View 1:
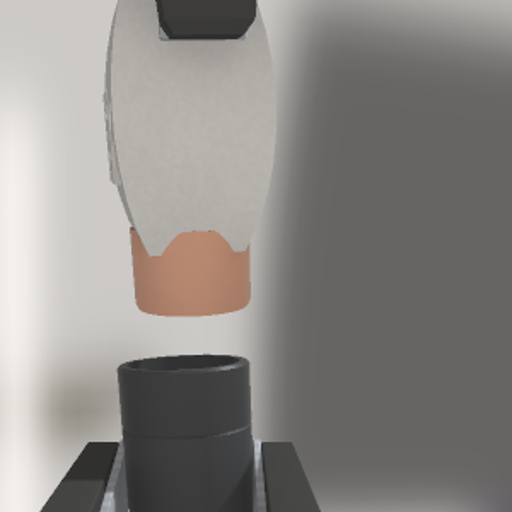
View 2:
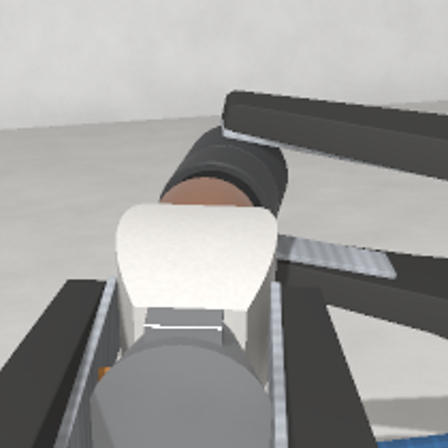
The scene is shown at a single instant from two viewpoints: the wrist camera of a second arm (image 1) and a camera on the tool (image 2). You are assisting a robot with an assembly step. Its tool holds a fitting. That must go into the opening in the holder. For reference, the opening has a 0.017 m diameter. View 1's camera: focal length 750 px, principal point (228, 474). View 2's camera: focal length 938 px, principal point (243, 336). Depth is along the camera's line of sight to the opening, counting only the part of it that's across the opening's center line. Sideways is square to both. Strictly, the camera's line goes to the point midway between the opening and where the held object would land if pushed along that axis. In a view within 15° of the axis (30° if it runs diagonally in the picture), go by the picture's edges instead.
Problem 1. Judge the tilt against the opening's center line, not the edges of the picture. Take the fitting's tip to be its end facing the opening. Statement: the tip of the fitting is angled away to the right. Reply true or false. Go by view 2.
false
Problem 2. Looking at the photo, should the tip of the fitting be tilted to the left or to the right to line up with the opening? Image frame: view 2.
To the right.
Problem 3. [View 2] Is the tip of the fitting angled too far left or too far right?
Too far left
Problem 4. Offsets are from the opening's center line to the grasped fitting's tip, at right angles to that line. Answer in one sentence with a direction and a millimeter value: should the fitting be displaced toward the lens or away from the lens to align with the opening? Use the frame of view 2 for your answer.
It should be displaced 2 mm away from the lens.
